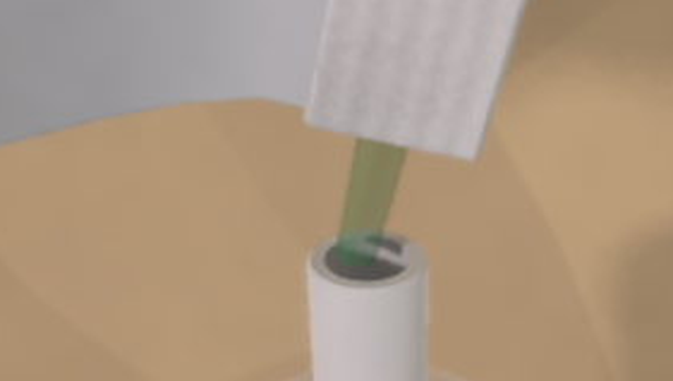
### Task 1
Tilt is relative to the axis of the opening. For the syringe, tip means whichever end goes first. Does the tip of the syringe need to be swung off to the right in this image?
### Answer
Yes.
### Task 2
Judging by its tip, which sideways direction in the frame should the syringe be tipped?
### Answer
Right
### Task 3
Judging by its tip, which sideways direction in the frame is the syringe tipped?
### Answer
Left
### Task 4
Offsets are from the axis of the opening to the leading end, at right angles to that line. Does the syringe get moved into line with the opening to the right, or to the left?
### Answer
right
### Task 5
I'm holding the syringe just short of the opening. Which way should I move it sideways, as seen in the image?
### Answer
Right.
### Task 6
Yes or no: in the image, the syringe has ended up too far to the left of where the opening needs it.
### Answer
Yes
